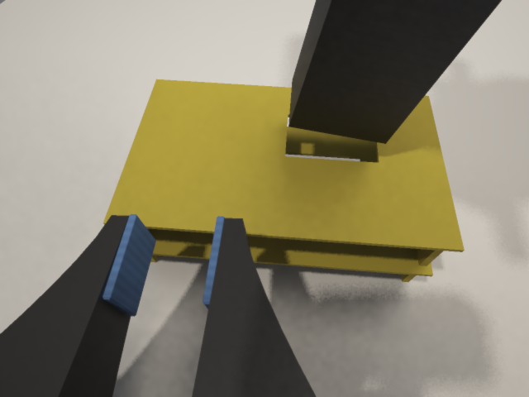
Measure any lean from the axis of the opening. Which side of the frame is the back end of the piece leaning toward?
Right
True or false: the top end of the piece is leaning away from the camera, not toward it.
False
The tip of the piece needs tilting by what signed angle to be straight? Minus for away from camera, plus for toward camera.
+3°
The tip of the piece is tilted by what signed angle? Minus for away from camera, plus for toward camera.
-3°
